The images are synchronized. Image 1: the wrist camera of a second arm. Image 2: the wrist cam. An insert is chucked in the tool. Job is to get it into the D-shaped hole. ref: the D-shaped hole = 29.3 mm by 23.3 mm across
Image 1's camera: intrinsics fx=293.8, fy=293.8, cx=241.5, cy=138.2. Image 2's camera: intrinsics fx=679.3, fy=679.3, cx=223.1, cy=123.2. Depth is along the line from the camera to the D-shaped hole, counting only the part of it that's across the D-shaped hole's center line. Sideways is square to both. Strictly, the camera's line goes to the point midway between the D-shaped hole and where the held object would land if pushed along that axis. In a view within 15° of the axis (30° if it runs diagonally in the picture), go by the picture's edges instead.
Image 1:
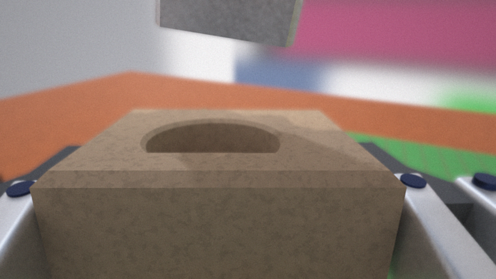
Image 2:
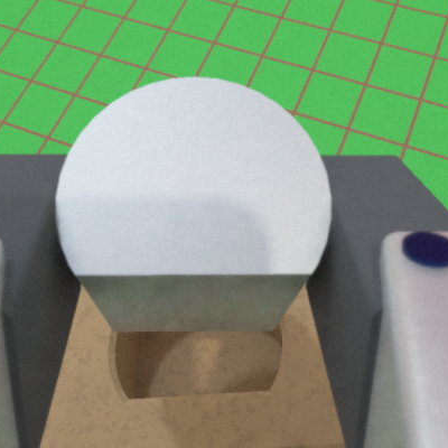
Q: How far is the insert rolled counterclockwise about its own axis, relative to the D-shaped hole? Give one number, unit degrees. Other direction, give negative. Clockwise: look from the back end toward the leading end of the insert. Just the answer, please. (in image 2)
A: -1

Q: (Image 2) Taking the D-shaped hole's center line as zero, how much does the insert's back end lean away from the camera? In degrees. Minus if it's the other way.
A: -13

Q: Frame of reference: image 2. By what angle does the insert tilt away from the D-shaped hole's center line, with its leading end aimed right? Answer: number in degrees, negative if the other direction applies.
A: -4

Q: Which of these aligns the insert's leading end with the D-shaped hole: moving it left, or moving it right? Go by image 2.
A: left

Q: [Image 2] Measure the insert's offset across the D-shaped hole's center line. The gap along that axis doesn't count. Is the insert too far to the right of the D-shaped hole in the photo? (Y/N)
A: Y

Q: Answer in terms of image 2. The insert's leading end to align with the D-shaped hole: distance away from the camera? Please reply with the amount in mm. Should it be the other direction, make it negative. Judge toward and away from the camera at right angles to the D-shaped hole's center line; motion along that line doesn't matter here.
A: -1

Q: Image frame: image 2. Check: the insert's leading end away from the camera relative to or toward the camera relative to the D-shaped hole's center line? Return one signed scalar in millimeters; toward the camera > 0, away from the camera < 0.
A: -1
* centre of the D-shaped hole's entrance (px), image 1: [214, 136]
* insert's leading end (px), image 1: [226, 29]
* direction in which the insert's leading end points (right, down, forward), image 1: [-0.15, 0.85, 0.50]
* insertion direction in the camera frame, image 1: [-0.01, 0.95, 0.33]
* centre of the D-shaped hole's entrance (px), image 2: [197, 341]
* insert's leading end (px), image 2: [194, 275]
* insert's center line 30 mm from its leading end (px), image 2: [194, 211]
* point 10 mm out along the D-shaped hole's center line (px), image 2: [188, 320]
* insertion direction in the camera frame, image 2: [0.11, 0.59, 0.80]
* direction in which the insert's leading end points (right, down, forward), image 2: [-0.04, 0.43, 0.90]
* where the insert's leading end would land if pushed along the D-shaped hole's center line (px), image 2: [212, 328]
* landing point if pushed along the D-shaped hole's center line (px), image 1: [226, 133]
